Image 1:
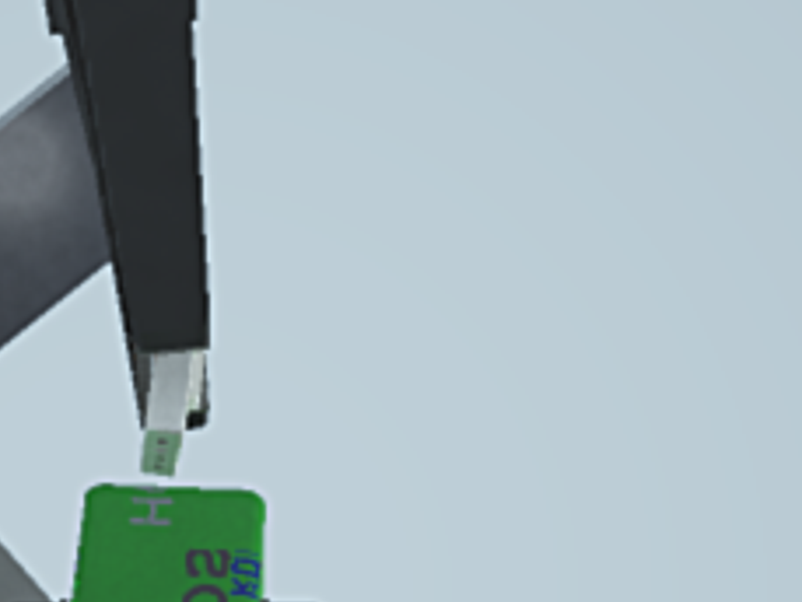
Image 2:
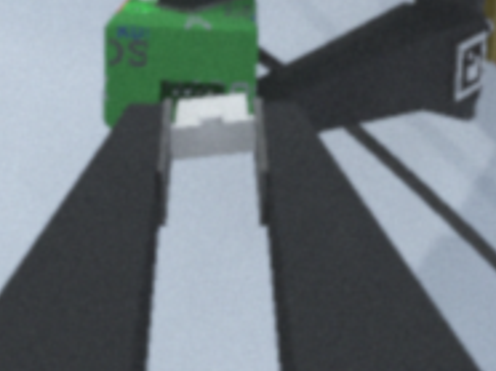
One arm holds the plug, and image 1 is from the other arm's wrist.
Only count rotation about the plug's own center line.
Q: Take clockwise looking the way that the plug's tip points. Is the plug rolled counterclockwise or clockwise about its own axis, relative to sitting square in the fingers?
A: Counterclockwise
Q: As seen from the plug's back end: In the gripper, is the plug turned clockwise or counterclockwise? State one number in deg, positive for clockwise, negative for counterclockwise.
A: -6.4
